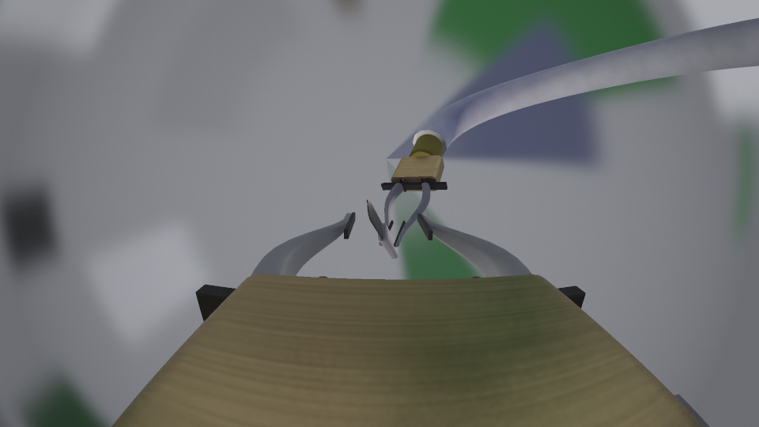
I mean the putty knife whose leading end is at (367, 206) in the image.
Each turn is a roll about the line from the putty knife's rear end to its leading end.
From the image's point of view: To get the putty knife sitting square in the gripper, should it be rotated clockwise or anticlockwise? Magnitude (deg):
clockwise, 17°
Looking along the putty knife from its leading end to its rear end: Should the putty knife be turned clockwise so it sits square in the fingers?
yes
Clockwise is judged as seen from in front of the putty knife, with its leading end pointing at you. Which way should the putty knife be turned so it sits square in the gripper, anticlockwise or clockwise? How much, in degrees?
clockwise, 17°
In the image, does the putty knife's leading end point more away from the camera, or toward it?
toward
